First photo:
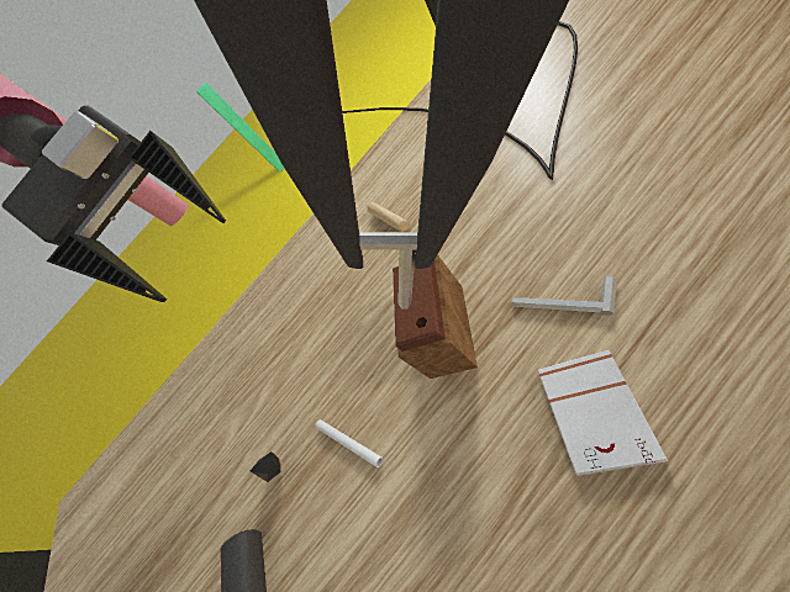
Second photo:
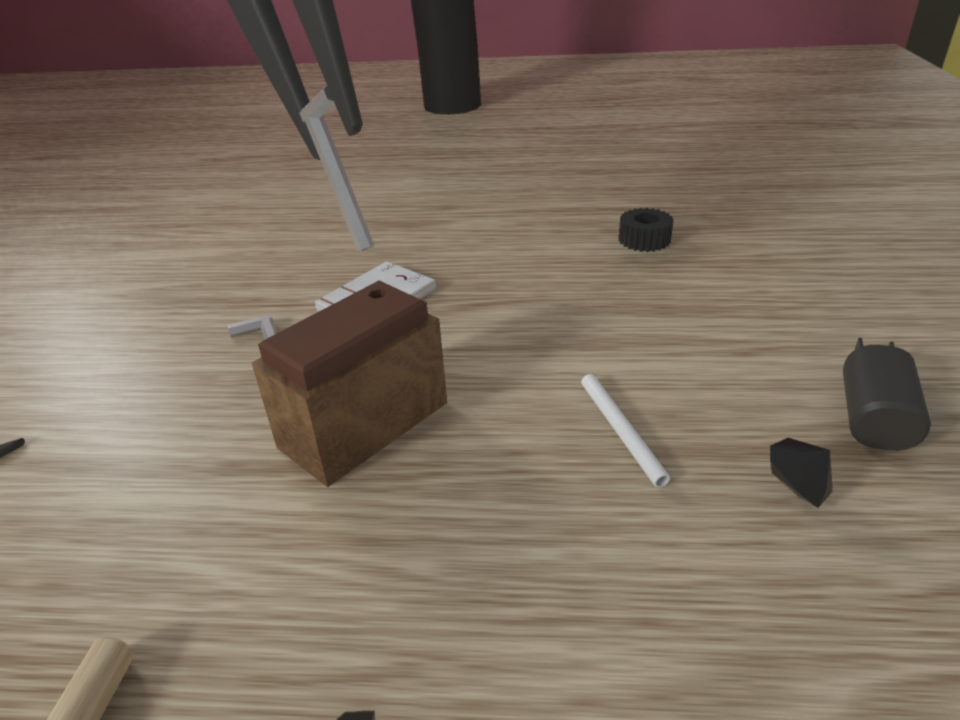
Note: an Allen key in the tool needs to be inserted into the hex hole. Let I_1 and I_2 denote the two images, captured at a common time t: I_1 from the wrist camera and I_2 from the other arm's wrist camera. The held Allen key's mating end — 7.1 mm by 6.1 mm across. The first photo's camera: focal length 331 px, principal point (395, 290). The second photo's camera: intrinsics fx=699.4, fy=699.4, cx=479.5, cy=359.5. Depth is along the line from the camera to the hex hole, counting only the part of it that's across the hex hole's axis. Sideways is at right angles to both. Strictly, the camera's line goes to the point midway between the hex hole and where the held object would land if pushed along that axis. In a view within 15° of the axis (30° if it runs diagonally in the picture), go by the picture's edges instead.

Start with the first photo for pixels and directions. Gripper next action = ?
Swing the Allen key's back end 21.0° toward the bottom of the picture and 23.8° further from the camera, pivoting on its tip. Roll it 3.5° anticlockwise, as seen from its back end. Shift the Allen key 1.3 mm toward the bottom of the picture and 0.9 mm nearer to the camera. Then slide it straight in.
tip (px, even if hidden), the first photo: (404, 304)
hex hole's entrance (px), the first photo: (421, 322)
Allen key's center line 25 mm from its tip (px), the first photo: (405, 280)
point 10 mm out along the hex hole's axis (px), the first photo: (413, 315)
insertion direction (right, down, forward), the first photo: [0.52, 0.48, 0.71]
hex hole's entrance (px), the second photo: (377, 293)
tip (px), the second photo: (366, 249)
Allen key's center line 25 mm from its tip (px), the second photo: (342, 188)
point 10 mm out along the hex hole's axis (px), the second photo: (373, 272)
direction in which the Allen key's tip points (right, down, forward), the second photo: [0.35, 0.92, 0.16]
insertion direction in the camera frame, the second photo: [0.05, 0.81, 0.59]
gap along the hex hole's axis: 20.7 mm
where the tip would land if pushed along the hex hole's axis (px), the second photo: (373, 295)
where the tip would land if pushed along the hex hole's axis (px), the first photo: (421, 320)

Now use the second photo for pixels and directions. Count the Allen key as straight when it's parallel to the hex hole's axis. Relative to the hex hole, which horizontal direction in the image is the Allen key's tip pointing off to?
Right

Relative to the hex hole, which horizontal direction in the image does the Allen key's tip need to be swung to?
Left

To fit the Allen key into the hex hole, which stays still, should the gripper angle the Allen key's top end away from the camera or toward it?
Angle the top end 28.8 degrees toward the camera.

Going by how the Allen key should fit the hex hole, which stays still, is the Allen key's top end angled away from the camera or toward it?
The top end is angled 28.8 degrees away from the camera.
